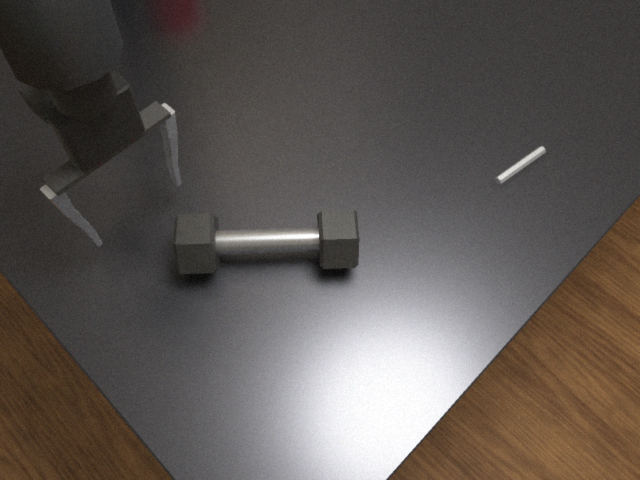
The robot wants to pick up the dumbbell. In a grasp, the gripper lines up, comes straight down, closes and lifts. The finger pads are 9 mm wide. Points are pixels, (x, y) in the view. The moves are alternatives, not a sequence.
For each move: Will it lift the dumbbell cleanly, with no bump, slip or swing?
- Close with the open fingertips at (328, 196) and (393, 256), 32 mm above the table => No
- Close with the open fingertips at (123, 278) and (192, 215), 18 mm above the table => No
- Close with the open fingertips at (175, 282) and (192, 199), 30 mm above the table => No
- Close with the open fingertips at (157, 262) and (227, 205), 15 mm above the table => No
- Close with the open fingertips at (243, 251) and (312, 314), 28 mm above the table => No
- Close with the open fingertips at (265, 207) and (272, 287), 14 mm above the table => Yes
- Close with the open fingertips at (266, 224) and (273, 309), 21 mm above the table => Yes
